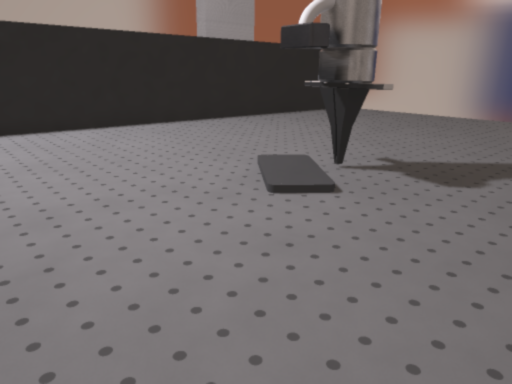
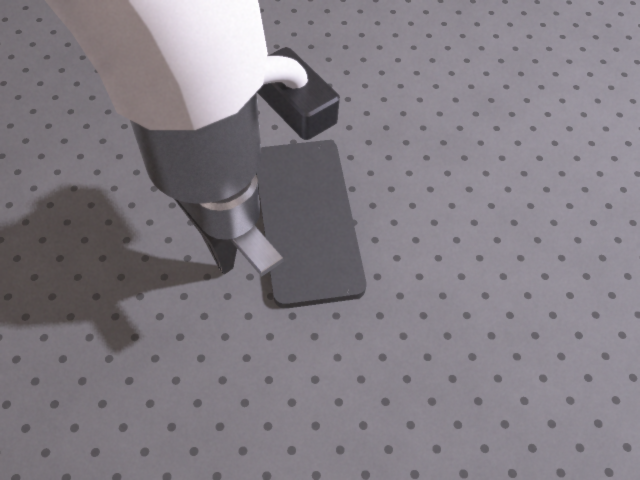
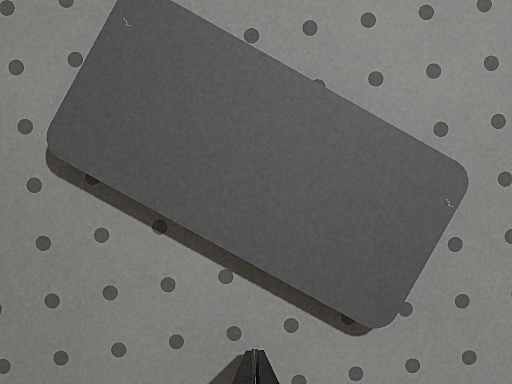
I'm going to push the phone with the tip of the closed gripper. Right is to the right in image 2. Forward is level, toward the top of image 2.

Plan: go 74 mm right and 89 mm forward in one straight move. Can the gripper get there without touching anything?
No.
